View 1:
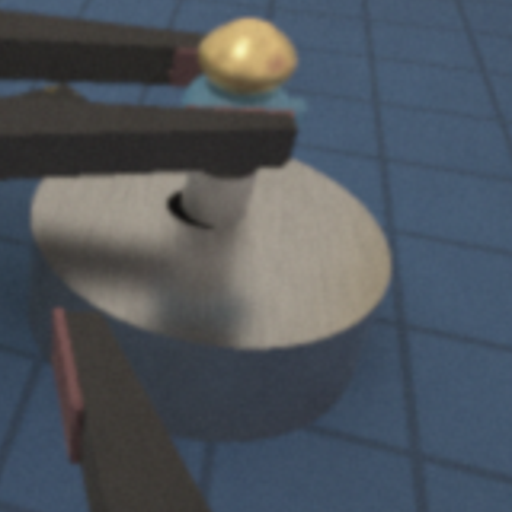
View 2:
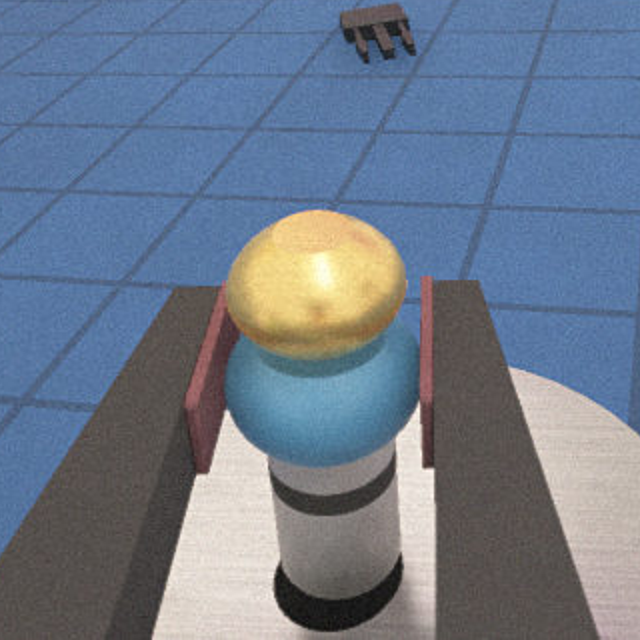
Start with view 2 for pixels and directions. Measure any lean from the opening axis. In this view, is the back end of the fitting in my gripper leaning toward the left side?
No
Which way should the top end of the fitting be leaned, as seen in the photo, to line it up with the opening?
Left
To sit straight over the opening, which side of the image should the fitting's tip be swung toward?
Right
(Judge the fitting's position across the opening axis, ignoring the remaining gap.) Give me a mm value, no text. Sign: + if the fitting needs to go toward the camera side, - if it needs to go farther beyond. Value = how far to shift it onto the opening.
3.0
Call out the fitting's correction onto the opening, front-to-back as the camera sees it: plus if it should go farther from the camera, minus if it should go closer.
-3.0 mm
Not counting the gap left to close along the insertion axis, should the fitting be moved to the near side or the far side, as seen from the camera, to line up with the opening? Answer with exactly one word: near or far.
near
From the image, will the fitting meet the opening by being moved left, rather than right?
Yes
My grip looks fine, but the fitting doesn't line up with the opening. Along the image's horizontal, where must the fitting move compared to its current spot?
To the left of it.
